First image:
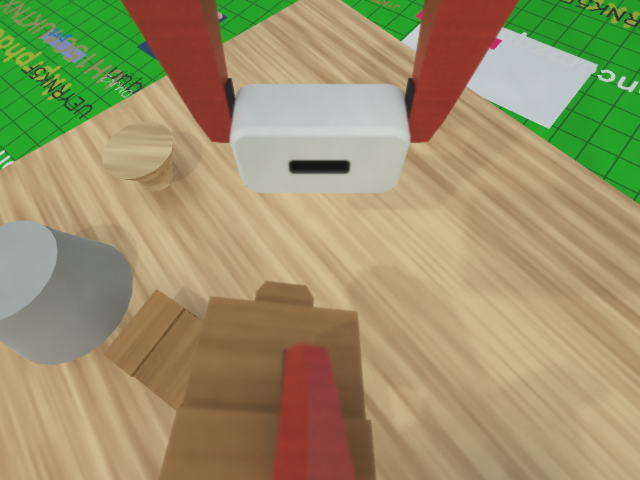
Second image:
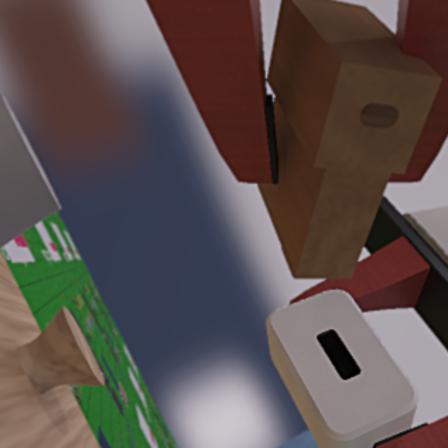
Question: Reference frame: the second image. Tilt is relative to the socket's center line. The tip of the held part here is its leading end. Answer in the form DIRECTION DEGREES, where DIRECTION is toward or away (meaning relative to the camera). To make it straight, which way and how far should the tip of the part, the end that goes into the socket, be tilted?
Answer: away 8
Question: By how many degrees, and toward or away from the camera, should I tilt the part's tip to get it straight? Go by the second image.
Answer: 8 degrees, away from the camera.
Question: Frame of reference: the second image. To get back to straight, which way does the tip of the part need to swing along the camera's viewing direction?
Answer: Away from the camera
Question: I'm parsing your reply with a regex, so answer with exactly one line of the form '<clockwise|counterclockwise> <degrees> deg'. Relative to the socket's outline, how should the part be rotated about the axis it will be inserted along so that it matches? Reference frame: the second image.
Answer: counterclockwise 10 deg
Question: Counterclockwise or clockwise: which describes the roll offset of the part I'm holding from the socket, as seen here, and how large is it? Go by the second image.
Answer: Clockwise, 10°.
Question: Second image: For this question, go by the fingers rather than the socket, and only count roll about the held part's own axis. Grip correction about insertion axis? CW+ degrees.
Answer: +19°
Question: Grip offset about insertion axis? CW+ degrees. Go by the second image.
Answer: -19°
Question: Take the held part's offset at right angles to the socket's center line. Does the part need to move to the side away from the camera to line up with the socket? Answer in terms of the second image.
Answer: No
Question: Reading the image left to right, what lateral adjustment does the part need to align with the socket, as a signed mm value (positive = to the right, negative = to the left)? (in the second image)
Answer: +10.6 mm
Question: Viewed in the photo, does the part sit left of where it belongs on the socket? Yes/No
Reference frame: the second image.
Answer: Yes
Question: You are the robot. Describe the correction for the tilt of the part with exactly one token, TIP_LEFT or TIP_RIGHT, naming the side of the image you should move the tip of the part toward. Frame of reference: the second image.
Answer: TIP_RIGHT
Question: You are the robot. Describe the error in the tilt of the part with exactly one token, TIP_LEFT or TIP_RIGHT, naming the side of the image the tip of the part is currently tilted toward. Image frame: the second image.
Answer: TIP_LEFT
